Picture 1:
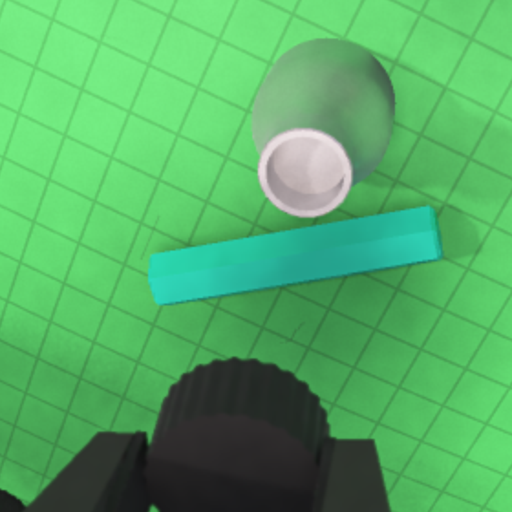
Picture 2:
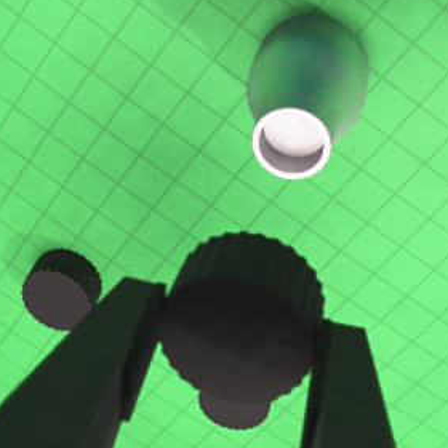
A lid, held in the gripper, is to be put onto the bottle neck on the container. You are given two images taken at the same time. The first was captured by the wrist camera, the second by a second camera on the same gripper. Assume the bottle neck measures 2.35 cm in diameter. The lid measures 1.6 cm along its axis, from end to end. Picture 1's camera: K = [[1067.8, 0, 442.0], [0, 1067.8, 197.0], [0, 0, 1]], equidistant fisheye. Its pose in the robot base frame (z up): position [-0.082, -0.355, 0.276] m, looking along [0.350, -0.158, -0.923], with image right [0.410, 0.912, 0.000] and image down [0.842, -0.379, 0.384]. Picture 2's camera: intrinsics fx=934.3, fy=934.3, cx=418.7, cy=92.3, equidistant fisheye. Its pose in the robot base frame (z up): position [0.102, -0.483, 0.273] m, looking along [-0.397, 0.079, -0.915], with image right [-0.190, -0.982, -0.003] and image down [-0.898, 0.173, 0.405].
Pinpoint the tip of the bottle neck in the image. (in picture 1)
(304, 174)
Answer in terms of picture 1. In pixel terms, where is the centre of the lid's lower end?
(244, 428)
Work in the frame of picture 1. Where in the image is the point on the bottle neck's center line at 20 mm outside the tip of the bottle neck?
(294, 206)
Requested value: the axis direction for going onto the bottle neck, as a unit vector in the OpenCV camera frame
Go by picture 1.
[0.00, -0.38, 0.92]
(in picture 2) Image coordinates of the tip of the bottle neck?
(291, 144)
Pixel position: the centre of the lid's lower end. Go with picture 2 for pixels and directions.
(250, 296)
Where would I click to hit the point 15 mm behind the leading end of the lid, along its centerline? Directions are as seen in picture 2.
(235, 340)
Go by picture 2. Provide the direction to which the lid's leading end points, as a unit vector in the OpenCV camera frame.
[0.04, -0.36, 0.93]
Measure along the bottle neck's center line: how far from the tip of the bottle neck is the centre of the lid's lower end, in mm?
89 mm
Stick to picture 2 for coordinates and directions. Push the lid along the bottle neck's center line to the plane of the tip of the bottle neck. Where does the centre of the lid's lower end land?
(301, 107)
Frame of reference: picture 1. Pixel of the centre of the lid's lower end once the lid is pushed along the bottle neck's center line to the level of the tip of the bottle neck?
(303, 220)
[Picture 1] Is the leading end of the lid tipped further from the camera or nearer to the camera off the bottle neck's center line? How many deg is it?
nearer, 1 degree
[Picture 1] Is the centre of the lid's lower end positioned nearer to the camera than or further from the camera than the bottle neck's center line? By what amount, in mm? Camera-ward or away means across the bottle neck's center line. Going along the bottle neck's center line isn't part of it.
further, 12 mm
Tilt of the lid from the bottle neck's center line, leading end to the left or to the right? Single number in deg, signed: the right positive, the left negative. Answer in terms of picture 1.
-3
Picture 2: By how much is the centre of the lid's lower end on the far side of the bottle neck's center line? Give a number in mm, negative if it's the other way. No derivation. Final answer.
-12
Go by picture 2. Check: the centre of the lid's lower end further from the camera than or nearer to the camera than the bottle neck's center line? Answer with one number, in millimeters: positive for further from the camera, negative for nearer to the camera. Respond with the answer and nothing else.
-12
